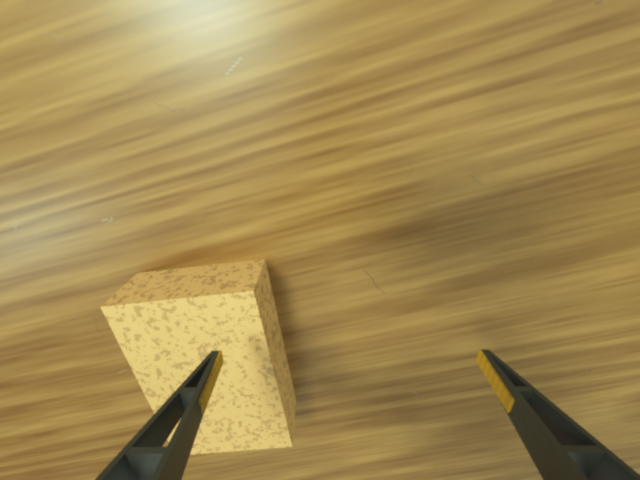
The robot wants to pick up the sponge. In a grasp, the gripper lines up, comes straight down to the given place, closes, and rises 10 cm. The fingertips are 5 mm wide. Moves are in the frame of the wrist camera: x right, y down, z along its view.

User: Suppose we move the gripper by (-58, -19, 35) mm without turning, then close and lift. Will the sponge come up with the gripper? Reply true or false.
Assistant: true

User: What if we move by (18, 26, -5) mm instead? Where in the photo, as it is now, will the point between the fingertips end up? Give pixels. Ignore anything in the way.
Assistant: (407, 443)

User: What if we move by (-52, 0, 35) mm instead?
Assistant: (229, 326)

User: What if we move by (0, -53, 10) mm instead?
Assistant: (347, 204)
